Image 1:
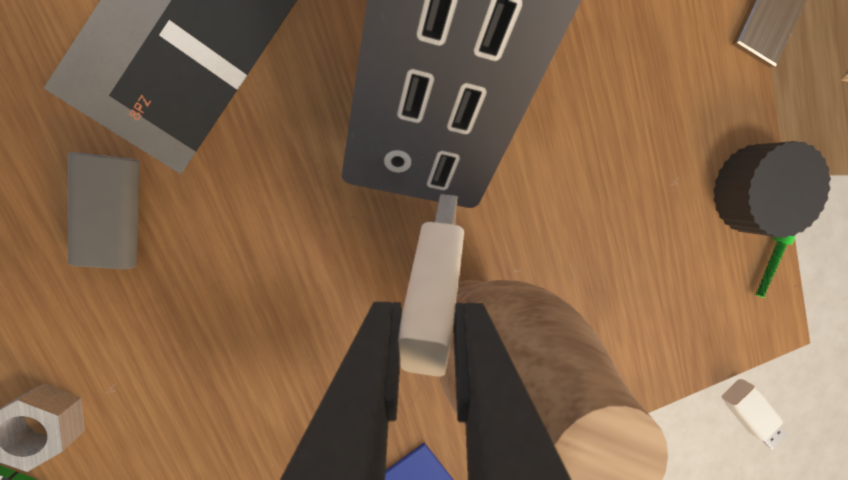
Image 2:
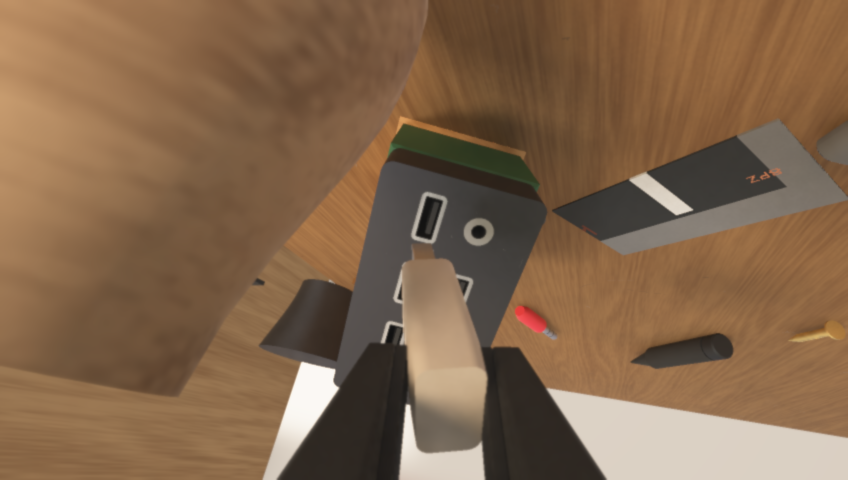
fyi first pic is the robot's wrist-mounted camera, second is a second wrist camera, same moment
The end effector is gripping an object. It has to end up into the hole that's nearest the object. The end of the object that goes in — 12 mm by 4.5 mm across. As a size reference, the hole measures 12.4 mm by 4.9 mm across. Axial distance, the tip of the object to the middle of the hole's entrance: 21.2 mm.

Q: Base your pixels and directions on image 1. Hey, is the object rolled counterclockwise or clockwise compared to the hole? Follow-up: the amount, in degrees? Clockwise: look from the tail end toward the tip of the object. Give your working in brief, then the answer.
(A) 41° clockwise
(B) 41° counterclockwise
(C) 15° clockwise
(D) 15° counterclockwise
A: Across its tip, its midline runs from (439, 210) to (456, 212)
Matched to the hole, that would run from (439, 208) to (455, 213)
So it's rolled about 15° counterclockwise
Answer: D
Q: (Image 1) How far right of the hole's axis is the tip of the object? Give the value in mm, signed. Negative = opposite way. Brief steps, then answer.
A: Tip at (447, 211), hole at (442, 171)
Gap along the axis ≈ 21.2 mm
Pushed straight in, it lands at (445, 162)
Its miss has a component of 3.2 px right
Scale that way ≈ 3.28 px/mm
Offset = 3.2 / 3.28 = 1.0 mm
Answer: 1.0
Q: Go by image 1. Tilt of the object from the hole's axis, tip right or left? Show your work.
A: Tip at (447, 211)
30 mm back along its center line: (431, 305)
If it were straight, that would be at (452, 306)
The difference has a component of 20.6 px left
At about 4.56 px/mm, that's 20.6 / 4.56 = 4.5 mm
Its tail end leans asin(4.5 / 30) = 9° that way, so its tip points right
Answer: right
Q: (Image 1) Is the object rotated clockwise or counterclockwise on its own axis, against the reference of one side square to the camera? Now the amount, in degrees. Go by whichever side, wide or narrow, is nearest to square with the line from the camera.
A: counterclockwise, 5°
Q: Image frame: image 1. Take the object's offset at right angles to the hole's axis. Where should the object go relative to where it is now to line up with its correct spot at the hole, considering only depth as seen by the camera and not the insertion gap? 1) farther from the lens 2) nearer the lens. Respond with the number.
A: 1
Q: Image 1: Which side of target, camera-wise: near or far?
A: Near.
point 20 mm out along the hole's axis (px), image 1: (444, 217)
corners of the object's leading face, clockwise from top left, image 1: (440, 193), (457, 195), (455, 227), (438, 225)
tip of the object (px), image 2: (421, 266)
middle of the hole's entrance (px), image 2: (428, 218)
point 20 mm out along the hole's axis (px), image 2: (425, 250)
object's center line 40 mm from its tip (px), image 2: (447, 399)
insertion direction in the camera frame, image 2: [0.06, -0.41, 0.91]
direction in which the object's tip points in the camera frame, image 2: [-0.09, -0.41, 0.91]
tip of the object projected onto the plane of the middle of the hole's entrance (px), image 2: (426, 230)
